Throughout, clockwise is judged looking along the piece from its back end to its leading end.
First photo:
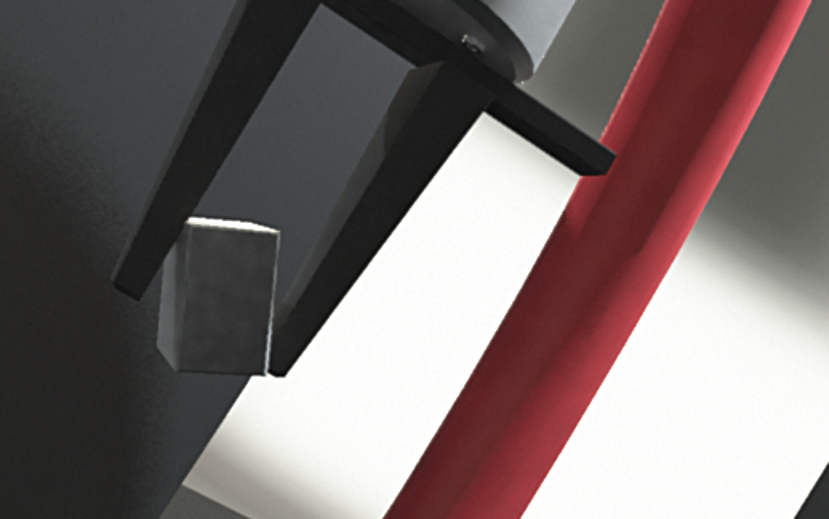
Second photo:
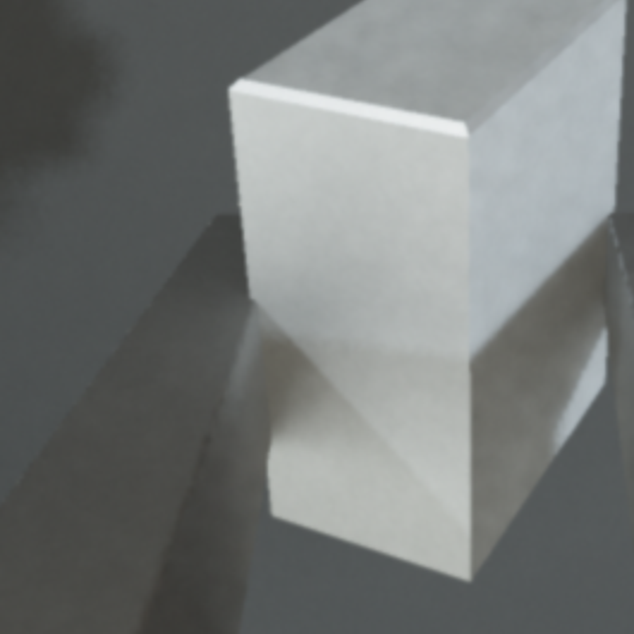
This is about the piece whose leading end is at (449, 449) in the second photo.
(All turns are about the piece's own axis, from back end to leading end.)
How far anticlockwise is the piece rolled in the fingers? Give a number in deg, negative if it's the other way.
-25
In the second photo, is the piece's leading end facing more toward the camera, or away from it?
Away
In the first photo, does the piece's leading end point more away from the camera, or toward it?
Toward
